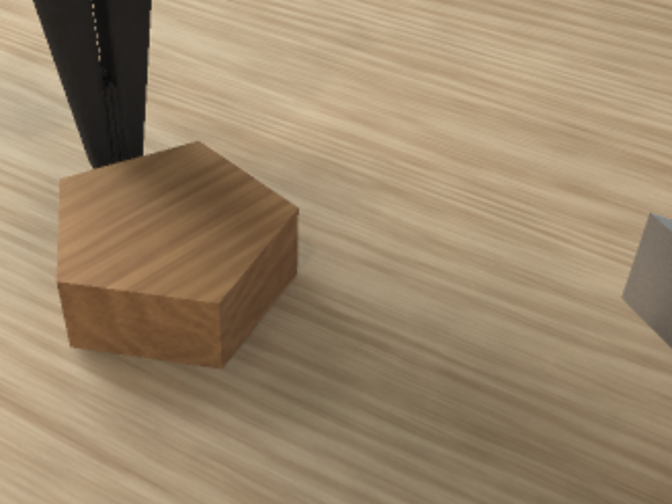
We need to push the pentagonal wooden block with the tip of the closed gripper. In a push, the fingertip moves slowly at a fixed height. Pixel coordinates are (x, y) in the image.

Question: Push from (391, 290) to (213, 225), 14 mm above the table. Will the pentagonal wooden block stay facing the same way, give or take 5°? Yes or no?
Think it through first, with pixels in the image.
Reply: In the image, it goes mostly left.
The center of mass is at (170, 252). Projected to the push's height, it's at (169, 245).
The push's line passes above the center of mass.
Pushing left, above the center of mass, turns it counterclockwise.
Answer: No
